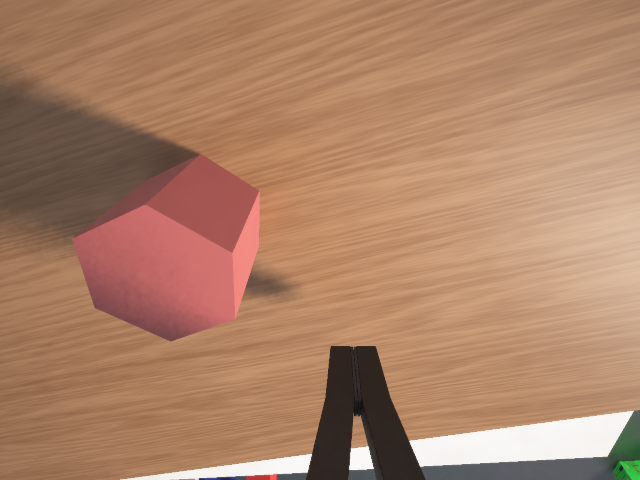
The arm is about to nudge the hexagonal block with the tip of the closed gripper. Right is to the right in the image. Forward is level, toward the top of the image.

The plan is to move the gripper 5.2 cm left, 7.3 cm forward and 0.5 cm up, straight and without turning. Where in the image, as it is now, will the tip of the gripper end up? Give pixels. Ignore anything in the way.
[169, 178]

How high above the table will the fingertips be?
2.7 cm

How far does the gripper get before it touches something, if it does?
About 4.5 cm

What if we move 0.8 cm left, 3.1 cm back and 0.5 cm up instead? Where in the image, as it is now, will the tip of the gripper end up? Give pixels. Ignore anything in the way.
[331, 413]

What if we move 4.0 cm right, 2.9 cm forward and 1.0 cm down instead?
[465, 278]

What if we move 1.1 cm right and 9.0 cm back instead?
[364, 471]

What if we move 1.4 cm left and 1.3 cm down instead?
[317, 328]
